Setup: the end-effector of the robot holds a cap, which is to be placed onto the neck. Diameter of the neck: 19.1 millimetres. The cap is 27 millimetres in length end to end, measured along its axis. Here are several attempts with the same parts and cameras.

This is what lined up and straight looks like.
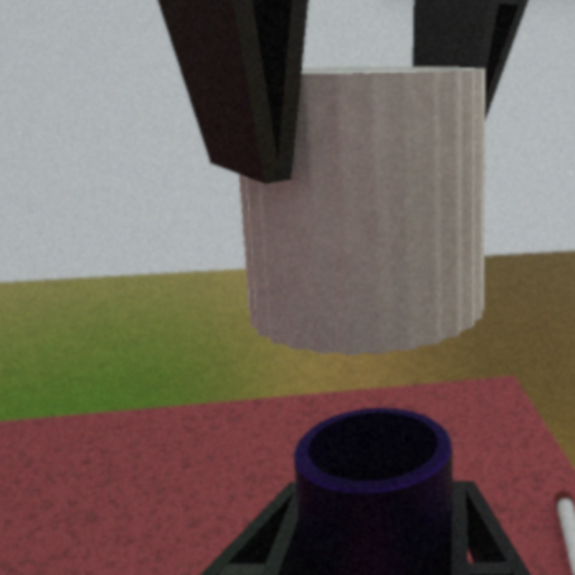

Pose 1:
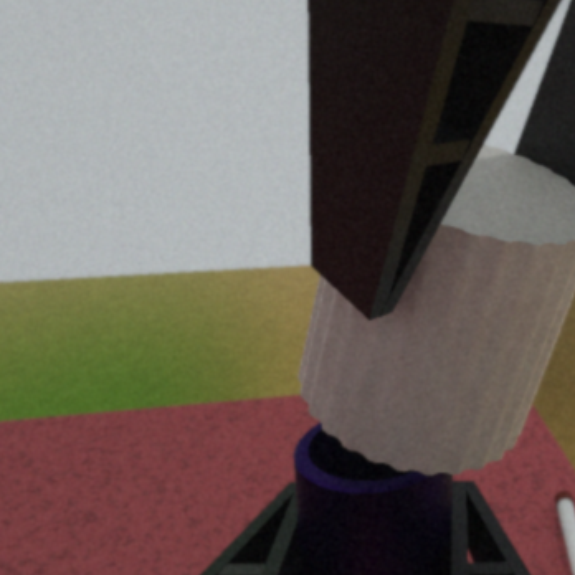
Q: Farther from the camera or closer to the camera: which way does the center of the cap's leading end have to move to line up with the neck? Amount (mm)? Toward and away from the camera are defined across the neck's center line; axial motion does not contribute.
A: farther, 2.2 mm
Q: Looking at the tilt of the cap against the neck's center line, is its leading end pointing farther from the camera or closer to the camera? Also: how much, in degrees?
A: farther, 12°
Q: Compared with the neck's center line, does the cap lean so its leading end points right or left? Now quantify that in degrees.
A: left, 14°
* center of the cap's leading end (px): (413, 389)

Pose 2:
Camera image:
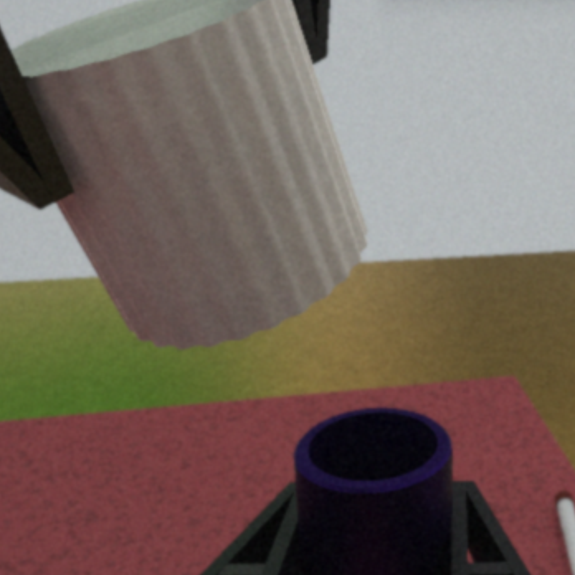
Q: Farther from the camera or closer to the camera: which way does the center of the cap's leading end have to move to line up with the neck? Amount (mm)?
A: farther, 1.5 mm
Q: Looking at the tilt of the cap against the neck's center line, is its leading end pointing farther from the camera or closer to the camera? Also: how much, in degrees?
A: farther, 14°
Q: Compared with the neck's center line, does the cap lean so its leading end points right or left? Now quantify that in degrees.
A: right, 15°
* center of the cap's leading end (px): (248, 265)

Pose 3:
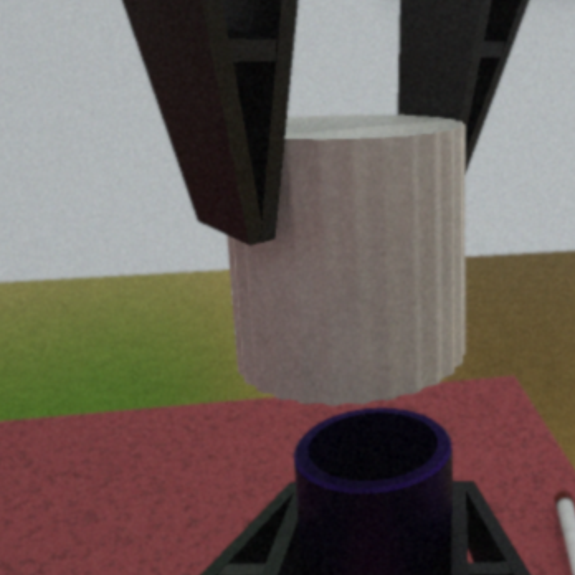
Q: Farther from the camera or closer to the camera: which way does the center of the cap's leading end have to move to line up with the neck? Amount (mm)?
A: closer, 1.4 mm
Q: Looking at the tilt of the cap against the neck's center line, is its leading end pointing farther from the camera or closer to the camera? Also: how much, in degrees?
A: 0°
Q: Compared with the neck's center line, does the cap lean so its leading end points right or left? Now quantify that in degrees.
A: 0°
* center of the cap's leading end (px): (353, 352)

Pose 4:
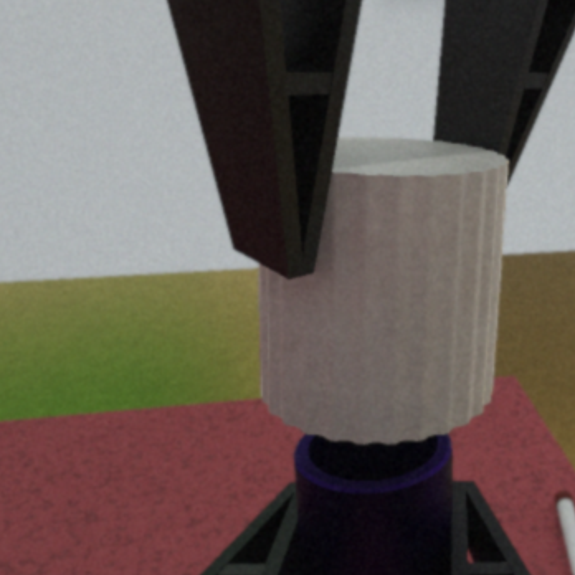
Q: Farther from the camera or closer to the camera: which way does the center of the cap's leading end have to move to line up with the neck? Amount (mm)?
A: farther, 1.6 mm
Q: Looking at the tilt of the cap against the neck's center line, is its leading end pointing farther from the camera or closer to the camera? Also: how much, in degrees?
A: farther, 1°
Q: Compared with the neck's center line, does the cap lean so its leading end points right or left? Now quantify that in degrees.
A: left, 3°
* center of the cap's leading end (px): (378, 382)

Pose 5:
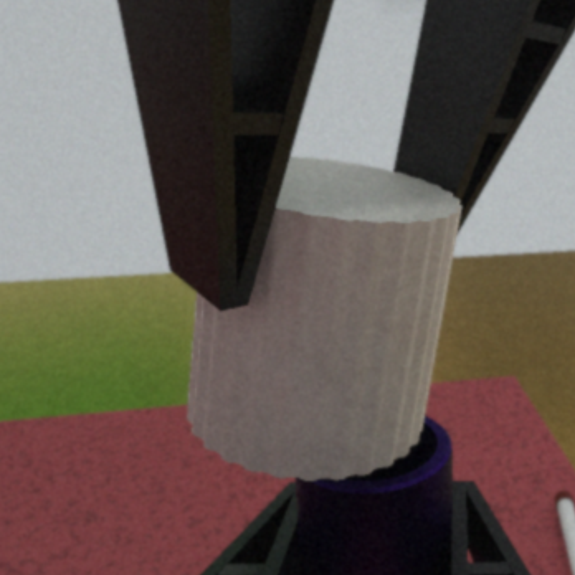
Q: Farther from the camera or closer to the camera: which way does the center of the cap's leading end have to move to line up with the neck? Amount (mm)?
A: farther, 1.5 mm
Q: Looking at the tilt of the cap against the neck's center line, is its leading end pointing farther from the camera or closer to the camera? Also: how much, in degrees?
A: farther, 3°
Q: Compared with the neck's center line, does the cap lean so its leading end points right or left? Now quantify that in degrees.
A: left, 10°
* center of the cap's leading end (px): (309, 409)

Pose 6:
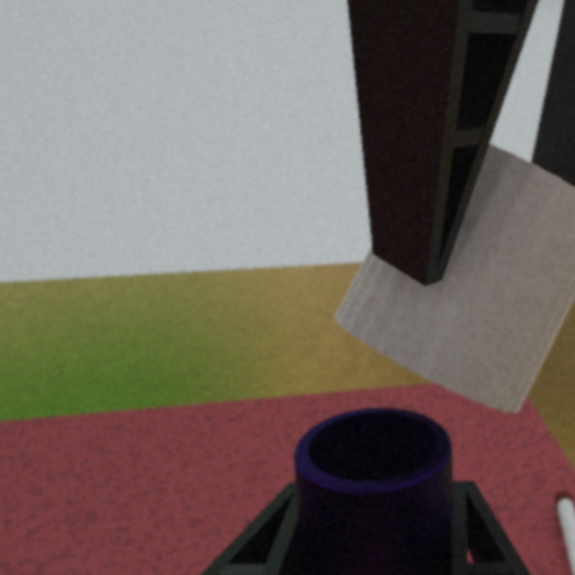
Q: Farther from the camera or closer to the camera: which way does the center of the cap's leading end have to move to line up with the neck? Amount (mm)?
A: closer, 7.1 mm
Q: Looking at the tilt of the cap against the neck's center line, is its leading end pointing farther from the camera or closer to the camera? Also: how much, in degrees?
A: closer, 15°
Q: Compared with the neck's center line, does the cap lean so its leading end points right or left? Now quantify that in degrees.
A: left, 29°
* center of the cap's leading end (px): (426, 362)

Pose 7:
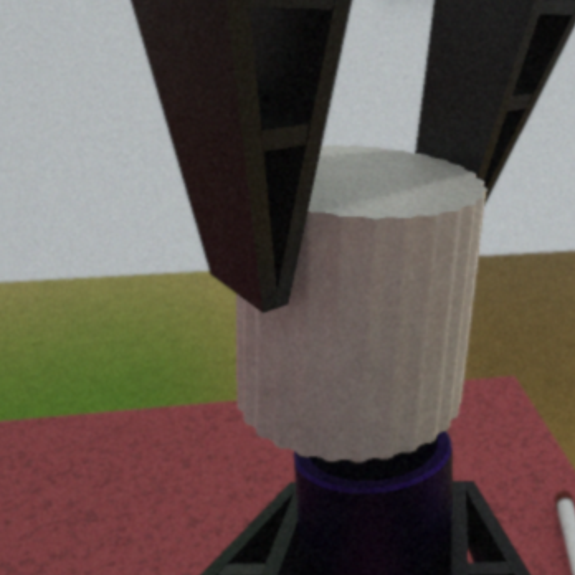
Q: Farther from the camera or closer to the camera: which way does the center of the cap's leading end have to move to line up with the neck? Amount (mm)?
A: closer, 1.5 mm
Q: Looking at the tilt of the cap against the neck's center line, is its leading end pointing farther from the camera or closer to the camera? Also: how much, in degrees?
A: farther, 7°
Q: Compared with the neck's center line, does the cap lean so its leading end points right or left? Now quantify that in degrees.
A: left, 5°
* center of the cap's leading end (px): (351, 389)
